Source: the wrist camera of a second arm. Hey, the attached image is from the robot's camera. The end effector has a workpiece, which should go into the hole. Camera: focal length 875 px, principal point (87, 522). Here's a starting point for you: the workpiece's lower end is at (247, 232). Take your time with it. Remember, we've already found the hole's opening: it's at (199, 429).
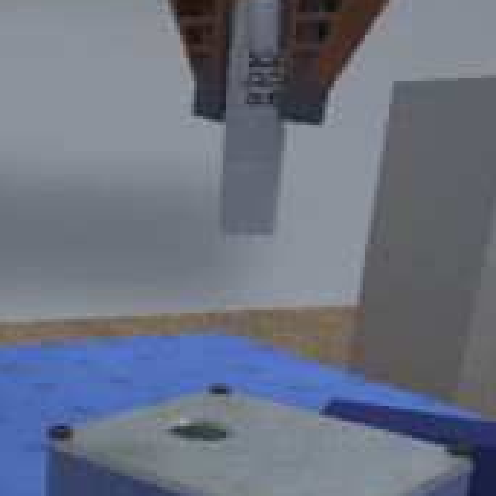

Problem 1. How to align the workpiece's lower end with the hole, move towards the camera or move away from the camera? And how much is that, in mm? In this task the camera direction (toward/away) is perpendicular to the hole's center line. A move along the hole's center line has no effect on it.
Hard to tell from this view: probably between 4.0 mm away and 16.0 mm away. I'd look again from closer, or from another side.

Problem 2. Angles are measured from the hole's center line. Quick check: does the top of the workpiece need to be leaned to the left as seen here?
No.
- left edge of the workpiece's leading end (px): (218, 232)
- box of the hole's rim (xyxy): [169, 420, 230, 438]
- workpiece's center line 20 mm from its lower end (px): (253, 144)
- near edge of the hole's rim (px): (198, 438)
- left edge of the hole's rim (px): (169, 426)
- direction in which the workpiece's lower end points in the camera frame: [-0.01, 0.92, 0.39]
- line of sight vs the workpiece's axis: 85 deg
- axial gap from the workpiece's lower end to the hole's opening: 53.1 mm
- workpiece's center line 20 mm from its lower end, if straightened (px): (256, 145)
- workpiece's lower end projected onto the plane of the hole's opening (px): (224, 437)
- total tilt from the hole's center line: 2 deg
